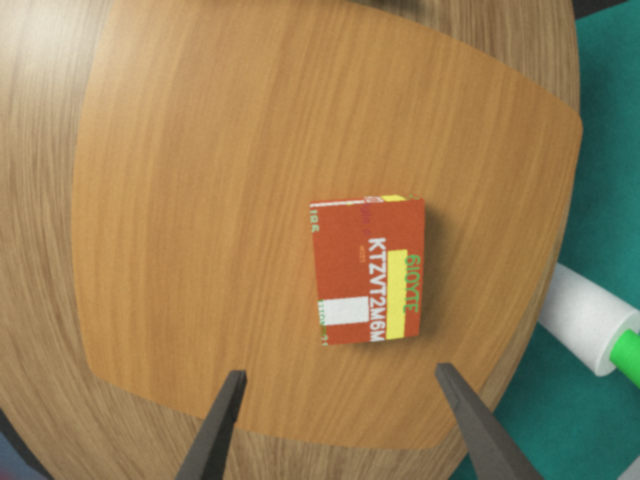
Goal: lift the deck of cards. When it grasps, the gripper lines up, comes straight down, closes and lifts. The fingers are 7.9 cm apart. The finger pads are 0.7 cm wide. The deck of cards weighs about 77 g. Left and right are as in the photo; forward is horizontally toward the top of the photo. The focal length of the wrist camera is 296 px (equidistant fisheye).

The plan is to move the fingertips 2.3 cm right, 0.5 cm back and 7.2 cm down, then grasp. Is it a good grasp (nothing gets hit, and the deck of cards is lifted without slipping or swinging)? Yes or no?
Yes
